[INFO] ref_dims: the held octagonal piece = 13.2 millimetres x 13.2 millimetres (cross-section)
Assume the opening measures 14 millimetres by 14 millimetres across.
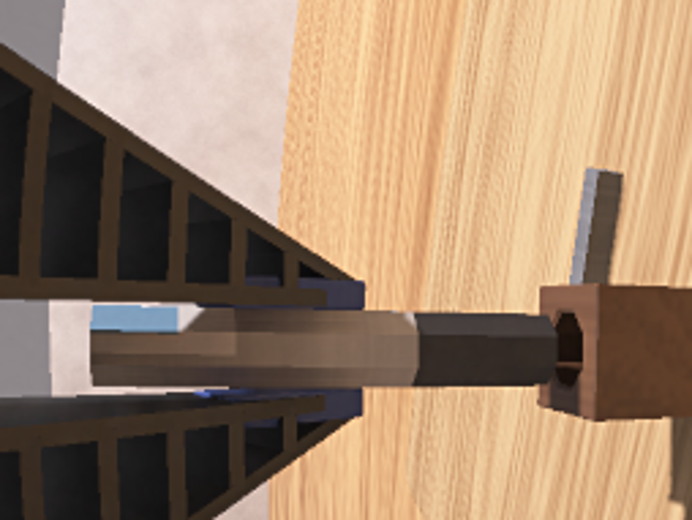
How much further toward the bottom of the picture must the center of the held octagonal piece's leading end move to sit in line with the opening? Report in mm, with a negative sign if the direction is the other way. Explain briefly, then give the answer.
Tip at (541, 349), opening at (564, 349)
Gap along the axis ≈ 4.7 mm
Pushed straight in, it lands at (564, 349)
Its miss has a component of 0.0 px toward the top of the picture
Scale that way ≈ 5.26 px/mm
Offset = 0.0 / 5.26 = 0.0 mm
Final answer: 0.0

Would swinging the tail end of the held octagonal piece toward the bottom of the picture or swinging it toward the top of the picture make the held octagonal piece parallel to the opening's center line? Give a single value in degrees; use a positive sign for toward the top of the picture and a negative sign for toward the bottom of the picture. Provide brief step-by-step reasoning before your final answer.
Tip at (541, 349)
50 mm back along its center line: (272, 347)
If it were straight, that would be at (272, 347)
The difference has a component of 0.0 px toward the bottom of the picture
At about 5.93 px/mm, that's 0.0 / 5.93 = 0.0 mm
Its tail end leans asin(0.0 / 50) = 0° that way
Final answer: 0

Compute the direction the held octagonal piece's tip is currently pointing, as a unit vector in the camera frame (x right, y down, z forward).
[0.91, 0.02, 0.42]

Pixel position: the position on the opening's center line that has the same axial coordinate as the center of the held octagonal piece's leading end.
(541, 349)
